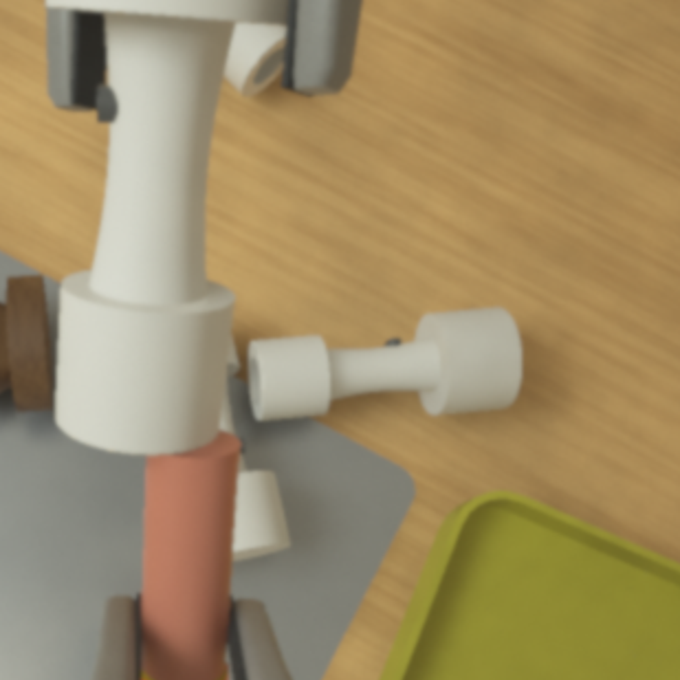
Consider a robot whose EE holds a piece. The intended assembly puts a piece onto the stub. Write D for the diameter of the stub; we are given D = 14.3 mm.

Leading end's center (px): x=137, y=422
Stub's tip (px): x=193, y=441
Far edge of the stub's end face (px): x=192, y=425
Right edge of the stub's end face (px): x=240, y=442
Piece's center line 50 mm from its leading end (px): x=165, y=78
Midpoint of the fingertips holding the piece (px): x=184, y=100
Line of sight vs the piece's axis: 68°
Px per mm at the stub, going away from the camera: 2.3
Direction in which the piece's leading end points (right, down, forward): [-0.07, 0.90, 0.43]
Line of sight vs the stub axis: 69°

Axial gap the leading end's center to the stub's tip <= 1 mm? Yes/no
Yes
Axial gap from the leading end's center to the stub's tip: 1.0 mm
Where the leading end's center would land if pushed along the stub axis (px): x=137, y=428

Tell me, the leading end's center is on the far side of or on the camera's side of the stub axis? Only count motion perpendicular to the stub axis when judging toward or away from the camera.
Far side

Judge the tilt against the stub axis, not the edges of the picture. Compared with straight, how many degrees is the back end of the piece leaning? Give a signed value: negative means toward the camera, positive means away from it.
-2°

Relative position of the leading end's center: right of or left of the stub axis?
Left

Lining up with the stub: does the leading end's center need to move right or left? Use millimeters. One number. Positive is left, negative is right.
-8.7
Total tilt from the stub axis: 4°
